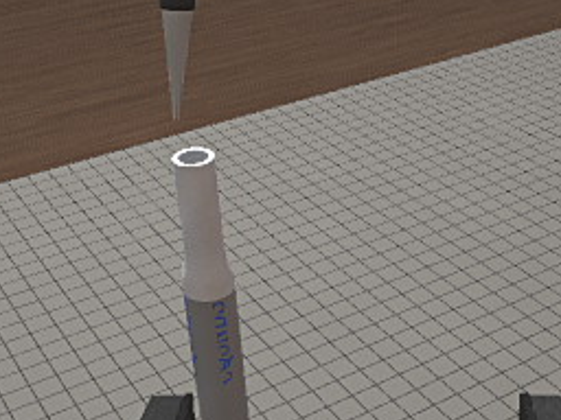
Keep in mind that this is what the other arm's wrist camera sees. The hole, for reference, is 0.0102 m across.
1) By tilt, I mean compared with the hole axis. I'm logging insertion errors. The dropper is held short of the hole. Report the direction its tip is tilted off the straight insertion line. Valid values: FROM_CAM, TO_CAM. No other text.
TO_CAM
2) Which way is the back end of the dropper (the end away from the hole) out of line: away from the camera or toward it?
Away from the camera
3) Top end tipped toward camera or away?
away
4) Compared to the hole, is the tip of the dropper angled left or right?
Left.
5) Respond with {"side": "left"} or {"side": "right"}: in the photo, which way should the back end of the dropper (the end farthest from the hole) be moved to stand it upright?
{"side": "left"}
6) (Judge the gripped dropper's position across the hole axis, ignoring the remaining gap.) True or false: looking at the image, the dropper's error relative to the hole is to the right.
False
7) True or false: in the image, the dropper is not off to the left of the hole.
False
